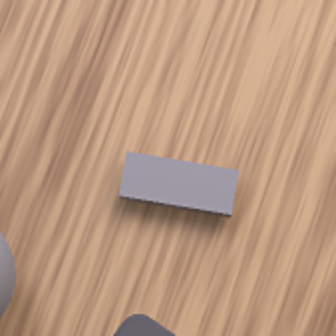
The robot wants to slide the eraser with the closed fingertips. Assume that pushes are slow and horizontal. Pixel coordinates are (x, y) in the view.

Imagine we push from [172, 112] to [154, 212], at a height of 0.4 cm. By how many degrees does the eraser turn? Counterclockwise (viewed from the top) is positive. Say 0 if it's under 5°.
57
